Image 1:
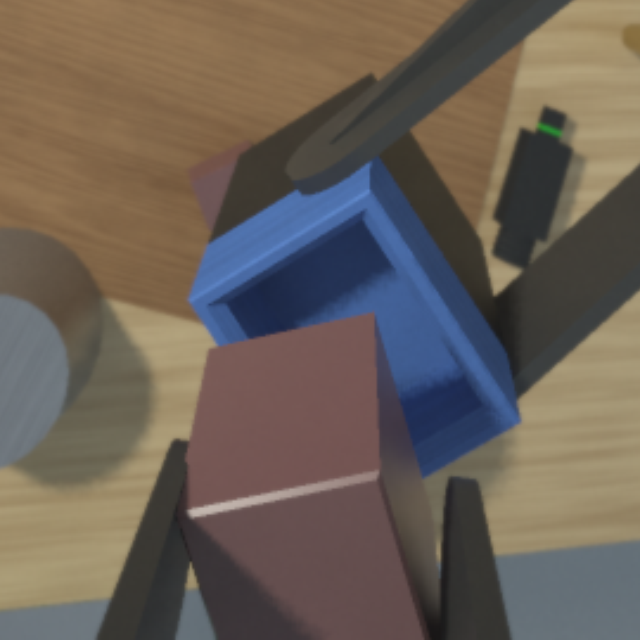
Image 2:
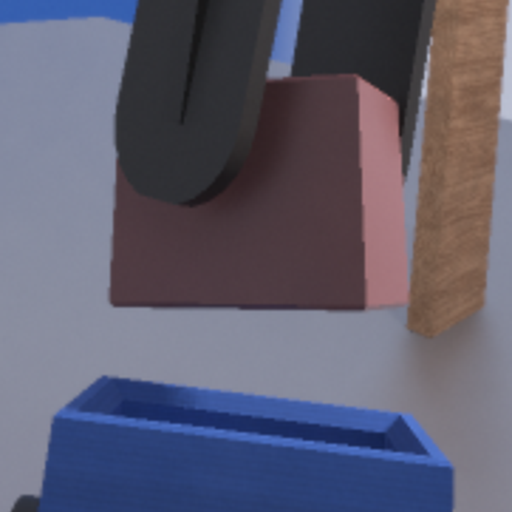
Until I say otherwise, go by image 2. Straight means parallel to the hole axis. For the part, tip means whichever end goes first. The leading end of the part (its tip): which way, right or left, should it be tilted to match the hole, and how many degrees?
Left, 6°
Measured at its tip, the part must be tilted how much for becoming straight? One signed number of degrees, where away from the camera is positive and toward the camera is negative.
+2°
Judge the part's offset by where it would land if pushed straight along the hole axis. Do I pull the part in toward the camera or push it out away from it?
Pull it in toward the camera, 4.4 mm.
